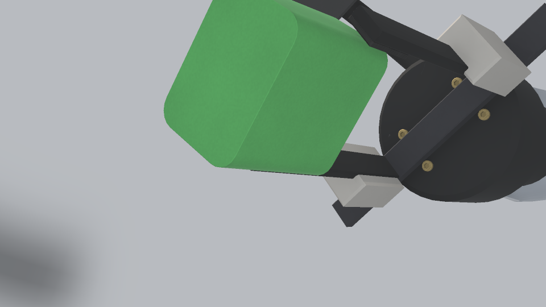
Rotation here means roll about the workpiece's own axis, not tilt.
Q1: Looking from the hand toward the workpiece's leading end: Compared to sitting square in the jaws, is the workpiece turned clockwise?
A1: Yes
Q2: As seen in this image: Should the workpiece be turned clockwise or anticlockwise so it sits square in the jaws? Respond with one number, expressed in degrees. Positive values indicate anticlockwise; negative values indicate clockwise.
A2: -16.9
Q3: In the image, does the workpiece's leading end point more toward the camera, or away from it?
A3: Toward
